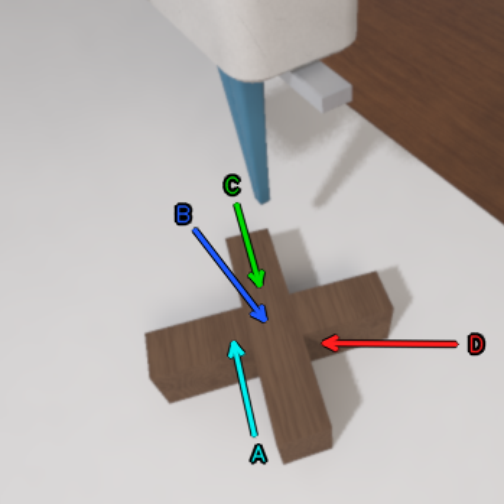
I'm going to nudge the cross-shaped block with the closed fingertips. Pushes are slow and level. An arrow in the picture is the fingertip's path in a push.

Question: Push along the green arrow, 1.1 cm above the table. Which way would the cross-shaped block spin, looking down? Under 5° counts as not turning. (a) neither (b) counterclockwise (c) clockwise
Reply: a

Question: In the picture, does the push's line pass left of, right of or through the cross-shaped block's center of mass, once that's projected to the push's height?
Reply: Through it

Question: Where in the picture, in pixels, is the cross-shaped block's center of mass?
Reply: (274, 336)

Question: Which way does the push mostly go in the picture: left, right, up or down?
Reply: down
